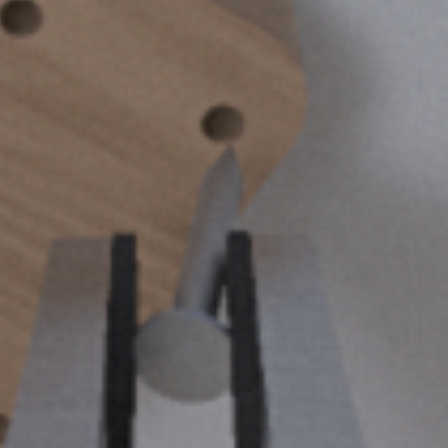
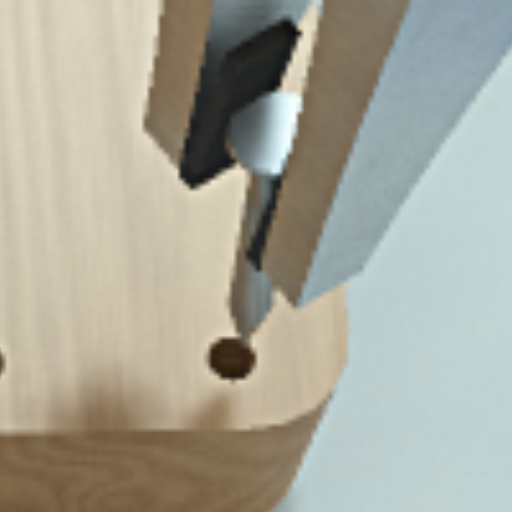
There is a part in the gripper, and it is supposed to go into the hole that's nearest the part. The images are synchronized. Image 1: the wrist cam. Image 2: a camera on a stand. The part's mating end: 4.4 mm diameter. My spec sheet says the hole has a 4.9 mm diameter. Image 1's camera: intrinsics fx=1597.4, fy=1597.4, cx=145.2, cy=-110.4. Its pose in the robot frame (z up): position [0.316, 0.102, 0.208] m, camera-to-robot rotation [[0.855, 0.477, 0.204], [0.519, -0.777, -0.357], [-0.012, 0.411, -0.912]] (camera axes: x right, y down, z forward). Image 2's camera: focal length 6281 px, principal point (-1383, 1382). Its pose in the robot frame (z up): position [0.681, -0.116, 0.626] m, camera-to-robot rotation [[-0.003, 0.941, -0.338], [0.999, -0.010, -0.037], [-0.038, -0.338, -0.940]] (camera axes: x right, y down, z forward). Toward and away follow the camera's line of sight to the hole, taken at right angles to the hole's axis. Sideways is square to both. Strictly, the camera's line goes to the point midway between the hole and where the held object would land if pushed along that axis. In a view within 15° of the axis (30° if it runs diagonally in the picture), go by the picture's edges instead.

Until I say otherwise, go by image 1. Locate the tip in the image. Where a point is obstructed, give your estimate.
(230, 147)
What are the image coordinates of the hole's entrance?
(223, 124)
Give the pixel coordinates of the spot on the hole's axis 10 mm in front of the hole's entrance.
(226, 177)
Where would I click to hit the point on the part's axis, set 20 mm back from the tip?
(205, 265)
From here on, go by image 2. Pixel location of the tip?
(243, 342)
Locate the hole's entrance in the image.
(231, 358)
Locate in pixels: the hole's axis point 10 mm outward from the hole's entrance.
(251, 309)
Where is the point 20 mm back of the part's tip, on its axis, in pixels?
(264, 219)
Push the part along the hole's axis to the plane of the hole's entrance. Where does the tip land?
(234, 364)
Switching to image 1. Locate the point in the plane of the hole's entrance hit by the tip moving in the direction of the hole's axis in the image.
(229, 125)
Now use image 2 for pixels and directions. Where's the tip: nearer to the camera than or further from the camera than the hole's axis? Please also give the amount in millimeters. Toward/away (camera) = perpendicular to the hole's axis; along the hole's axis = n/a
0 mm
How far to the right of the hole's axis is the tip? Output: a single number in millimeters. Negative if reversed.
+1
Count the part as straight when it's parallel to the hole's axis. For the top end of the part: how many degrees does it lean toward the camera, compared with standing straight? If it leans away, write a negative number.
-5°
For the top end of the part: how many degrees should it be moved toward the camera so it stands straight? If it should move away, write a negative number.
+5°
